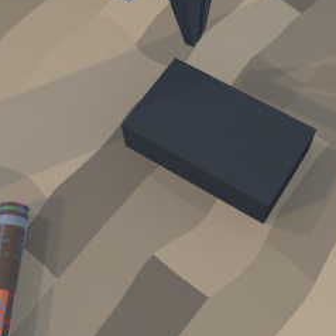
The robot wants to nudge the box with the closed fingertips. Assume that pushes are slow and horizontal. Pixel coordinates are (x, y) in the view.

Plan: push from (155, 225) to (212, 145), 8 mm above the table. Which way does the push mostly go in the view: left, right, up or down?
up

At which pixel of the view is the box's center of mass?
(217, 137)

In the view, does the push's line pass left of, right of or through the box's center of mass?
Through it

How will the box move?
It slides along with almost no turn.
